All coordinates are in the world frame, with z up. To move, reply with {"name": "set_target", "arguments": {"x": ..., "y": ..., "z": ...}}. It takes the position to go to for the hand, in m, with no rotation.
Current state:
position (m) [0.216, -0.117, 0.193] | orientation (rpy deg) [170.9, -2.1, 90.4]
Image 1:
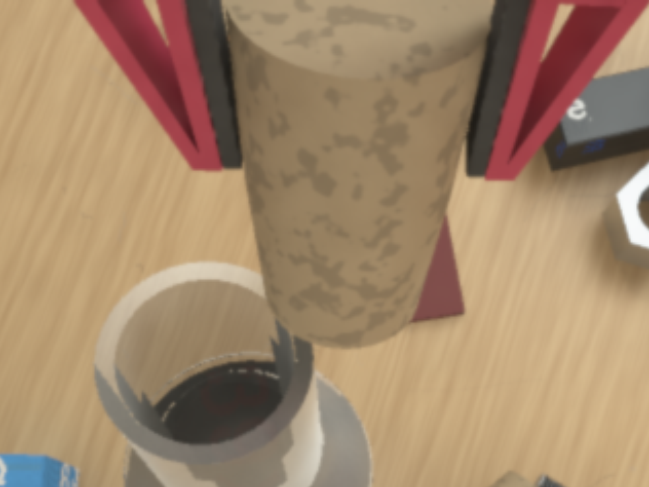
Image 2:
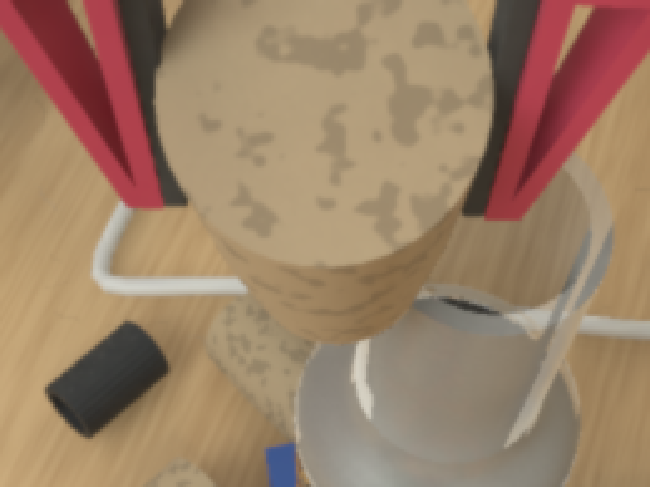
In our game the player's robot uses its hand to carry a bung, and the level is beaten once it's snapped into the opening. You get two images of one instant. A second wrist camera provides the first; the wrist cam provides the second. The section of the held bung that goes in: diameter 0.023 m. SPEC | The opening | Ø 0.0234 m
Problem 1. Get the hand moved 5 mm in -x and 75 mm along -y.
{"name": "set_target", "arguments": {"x": 0.211, "y": -0.192, "z": 0.193}}
